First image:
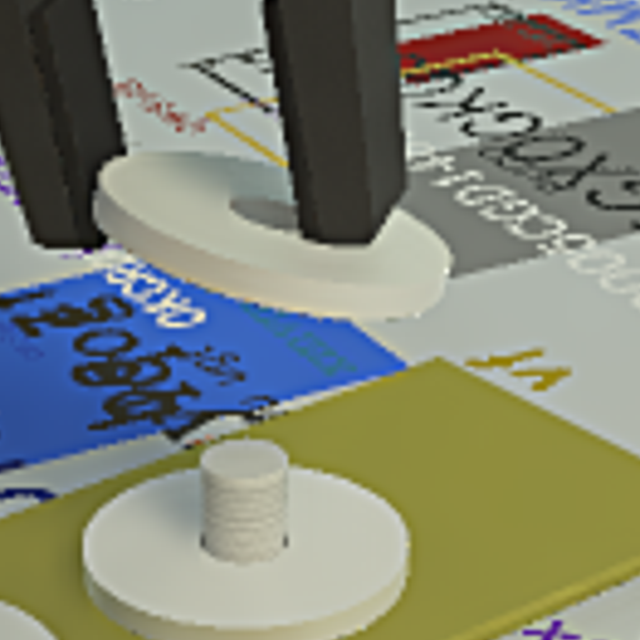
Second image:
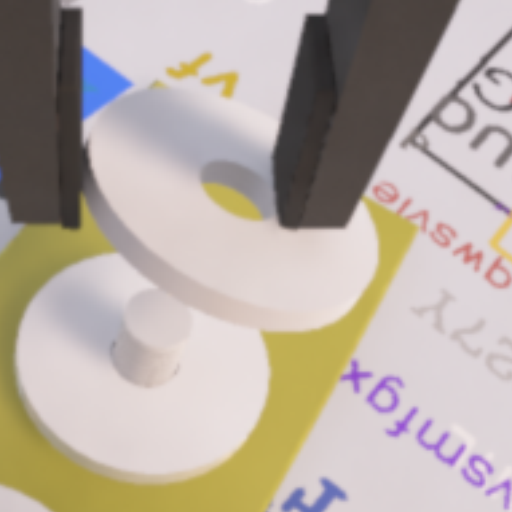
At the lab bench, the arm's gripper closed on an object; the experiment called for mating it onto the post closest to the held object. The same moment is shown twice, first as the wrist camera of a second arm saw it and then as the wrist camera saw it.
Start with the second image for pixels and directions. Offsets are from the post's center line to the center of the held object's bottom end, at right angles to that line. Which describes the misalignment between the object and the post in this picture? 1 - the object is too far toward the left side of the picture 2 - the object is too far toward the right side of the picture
2
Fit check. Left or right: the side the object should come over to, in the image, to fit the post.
Left
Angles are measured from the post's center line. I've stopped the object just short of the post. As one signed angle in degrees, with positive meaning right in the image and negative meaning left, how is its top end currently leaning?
8°
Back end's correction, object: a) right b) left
b
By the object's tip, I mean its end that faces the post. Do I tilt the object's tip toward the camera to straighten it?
No.
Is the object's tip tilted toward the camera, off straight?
Yes.
